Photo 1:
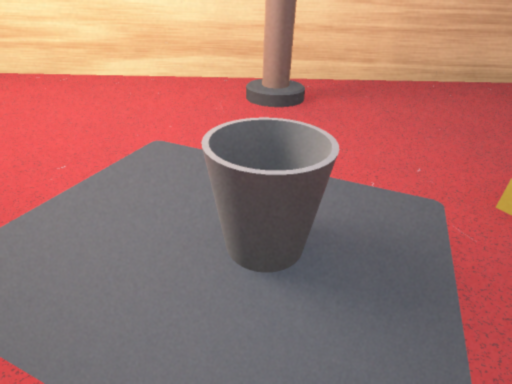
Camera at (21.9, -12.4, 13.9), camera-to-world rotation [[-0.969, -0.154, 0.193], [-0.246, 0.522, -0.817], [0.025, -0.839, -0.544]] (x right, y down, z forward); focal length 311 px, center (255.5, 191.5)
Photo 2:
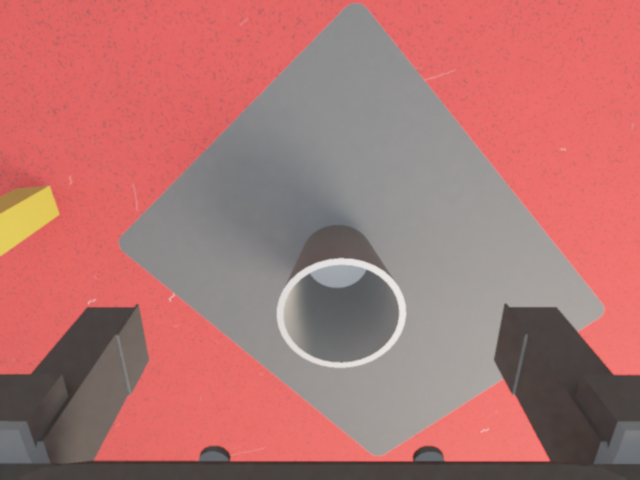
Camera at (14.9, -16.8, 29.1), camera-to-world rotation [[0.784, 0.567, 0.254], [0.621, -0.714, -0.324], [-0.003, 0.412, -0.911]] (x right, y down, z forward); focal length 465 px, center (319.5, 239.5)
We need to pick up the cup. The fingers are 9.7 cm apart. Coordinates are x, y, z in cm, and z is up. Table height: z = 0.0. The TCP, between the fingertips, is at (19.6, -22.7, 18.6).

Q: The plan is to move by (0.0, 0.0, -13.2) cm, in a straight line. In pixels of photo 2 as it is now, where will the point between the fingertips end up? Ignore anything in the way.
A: (321, 185)

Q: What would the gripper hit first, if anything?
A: Nothing

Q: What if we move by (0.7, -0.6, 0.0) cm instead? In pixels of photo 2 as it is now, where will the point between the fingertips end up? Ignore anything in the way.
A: (327, 359)

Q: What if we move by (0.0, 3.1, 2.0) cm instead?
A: (411, 294)

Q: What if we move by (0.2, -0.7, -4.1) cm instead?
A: (314, 280)

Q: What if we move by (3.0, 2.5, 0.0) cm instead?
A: (463, 331)

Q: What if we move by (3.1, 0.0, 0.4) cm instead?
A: (406, 396)

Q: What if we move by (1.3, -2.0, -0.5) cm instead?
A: (314, 386)

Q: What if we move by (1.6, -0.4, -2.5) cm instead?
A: (351, 322)

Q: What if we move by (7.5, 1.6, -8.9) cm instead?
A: (464, 281)
